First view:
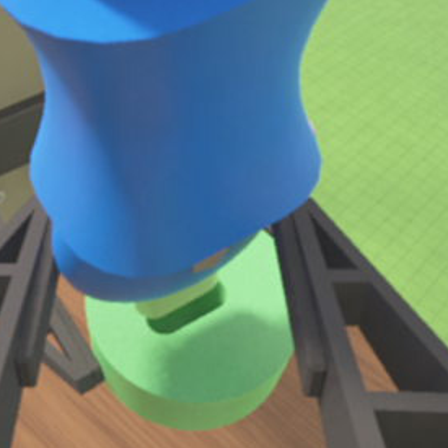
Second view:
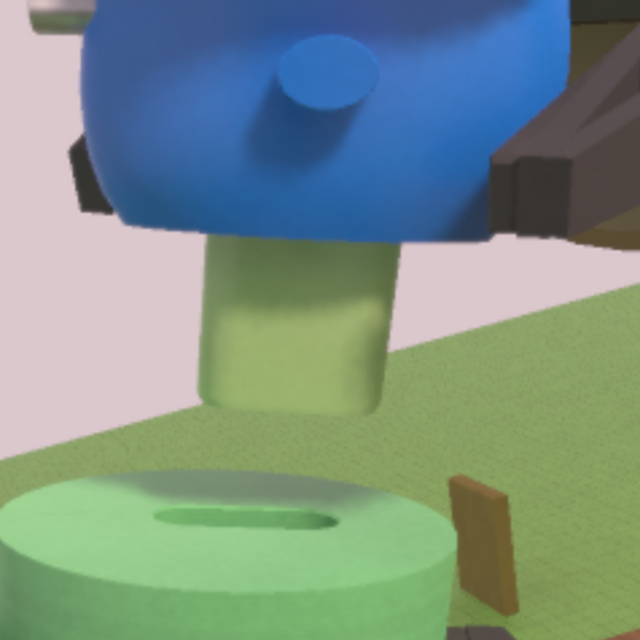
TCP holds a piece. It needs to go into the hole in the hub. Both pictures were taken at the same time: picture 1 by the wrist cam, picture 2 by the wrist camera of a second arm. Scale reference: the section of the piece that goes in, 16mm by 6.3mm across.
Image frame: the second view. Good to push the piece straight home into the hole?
Not yet. Tilt the piece's back end 4 degrees away from the viewer, pivoting on its tip. Shift the piece 3 mm to the left and 1 mm toward the viewer. Then push it straight in.
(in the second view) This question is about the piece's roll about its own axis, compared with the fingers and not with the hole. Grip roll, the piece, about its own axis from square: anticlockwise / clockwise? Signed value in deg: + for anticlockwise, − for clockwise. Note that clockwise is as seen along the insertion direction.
+32
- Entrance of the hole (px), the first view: (186, 304)
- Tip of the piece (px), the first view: (176, 290)
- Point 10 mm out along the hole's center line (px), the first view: (190, 280)
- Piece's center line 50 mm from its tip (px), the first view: (169, 74)
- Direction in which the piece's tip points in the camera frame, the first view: [0.09, 0.58, 0.81]
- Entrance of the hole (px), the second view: (245, 516)
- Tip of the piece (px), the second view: (287, 404)
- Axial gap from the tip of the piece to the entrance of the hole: 10 mm
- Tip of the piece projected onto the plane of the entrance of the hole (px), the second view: (280, 516)
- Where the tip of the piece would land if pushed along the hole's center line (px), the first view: (173, 314)
